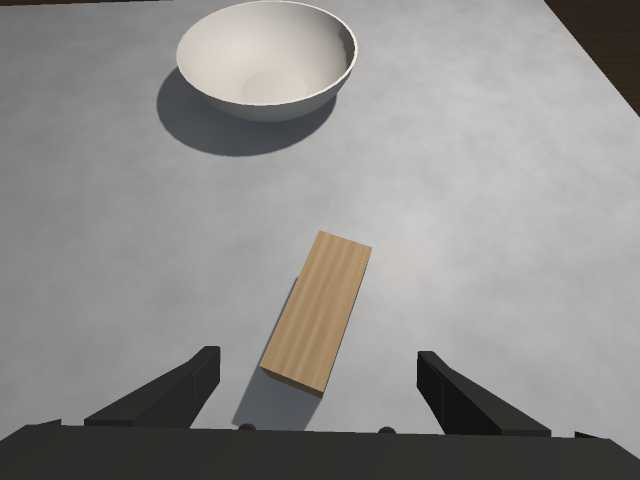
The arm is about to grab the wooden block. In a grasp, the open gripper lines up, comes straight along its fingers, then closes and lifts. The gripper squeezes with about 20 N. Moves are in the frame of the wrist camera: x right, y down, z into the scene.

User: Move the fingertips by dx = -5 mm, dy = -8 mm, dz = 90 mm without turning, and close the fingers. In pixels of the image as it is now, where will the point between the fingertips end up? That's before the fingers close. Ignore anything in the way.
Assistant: (311, 310)

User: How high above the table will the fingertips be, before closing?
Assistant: 26 mm

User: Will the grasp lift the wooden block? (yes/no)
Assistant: yes
